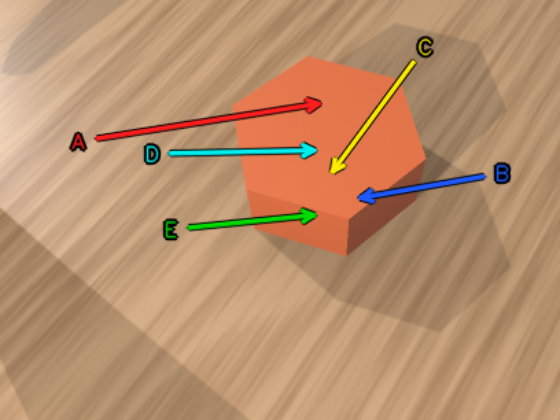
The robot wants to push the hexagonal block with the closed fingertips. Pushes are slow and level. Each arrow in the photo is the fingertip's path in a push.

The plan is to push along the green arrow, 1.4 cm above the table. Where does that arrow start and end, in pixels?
From (189, 227) to (313, 215)

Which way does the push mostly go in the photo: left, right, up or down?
right

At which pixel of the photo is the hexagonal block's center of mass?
(326, 154)

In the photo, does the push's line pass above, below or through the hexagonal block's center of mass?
Below it

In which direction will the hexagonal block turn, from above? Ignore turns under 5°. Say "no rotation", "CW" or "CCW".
CCW
